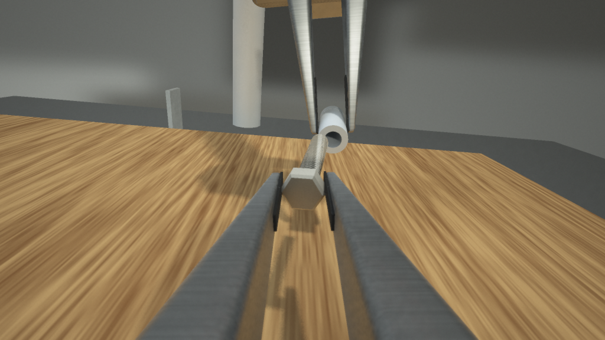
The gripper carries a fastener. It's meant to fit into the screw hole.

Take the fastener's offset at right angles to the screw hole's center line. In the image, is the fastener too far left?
Yes
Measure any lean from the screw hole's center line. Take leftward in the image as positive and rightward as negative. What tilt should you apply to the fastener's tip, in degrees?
5°
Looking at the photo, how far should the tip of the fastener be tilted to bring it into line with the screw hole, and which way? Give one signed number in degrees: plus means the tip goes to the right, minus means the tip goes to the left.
-5°
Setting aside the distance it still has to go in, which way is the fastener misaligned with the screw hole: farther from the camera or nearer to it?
Nearer
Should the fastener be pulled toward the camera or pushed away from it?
pushed
